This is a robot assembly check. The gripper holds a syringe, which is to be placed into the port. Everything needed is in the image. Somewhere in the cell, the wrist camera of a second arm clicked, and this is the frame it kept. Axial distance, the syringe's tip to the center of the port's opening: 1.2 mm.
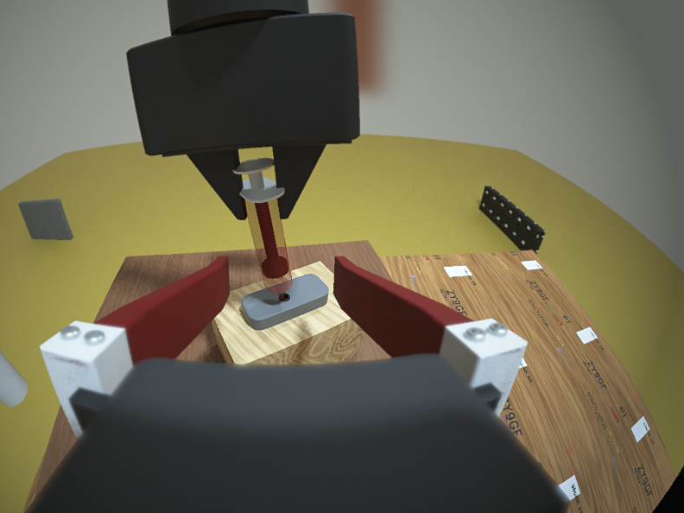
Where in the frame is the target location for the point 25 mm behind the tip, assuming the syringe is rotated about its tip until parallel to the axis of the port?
x=280, y=271
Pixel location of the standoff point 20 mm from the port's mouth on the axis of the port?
x=284, y=276
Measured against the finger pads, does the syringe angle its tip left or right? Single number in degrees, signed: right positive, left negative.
4
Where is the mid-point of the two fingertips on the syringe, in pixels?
x=263, y=217
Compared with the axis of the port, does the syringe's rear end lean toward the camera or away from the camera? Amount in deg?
1° away
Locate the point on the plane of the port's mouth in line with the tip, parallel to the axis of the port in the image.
x=281, y=298
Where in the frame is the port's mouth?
x=284, y=296
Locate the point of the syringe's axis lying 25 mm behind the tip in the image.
x=276, y=271
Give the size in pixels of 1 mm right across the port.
1.3
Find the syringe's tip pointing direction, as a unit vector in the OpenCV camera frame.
[0.17, 0.86, 0.48]
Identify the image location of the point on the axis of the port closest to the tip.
x=284, y=295
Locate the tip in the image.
x=281, y=297
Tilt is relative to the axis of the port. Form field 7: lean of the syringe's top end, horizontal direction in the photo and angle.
Left, 8°
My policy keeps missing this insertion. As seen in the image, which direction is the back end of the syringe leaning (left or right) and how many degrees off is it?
Left, 8 degrees
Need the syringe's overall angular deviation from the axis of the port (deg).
8
